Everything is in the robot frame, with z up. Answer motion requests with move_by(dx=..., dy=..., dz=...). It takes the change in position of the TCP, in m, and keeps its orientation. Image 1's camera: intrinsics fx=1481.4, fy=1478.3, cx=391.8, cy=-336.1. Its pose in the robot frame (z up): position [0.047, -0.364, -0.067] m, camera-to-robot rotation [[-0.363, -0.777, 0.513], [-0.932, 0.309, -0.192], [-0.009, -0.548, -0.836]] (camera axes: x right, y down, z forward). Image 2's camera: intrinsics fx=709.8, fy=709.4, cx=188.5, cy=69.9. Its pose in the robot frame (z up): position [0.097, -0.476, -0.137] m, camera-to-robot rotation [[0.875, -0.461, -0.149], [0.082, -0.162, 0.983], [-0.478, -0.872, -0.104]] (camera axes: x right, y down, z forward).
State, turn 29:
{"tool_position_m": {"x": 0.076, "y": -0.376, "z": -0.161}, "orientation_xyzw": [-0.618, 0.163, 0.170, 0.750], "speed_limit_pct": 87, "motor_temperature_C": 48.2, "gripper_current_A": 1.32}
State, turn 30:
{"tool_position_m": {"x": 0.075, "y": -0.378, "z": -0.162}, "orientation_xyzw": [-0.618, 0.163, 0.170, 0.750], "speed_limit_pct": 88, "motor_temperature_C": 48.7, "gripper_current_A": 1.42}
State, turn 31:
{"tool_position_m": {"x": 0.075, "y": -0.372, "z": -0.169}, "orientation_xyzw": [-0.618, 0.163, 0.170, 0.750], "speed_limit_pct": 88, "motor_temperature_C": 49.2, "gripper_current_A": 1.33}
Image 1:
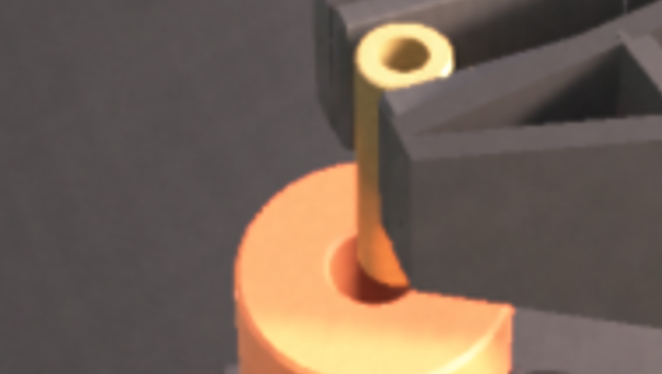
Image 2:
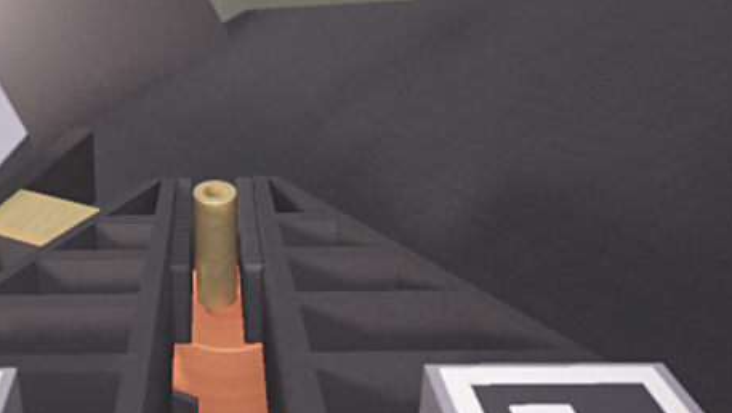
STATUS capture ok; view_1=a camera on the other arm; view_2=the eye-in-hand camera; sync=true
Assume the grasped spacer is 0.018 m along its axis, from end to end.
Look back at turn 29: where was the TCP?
{"x": 0.076, "y": -0.376, "z": -0.161}

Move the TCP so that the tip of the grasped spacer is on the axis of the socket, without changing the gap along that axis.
move_by(dx=0.001, dy=0.002, dz=0.000)
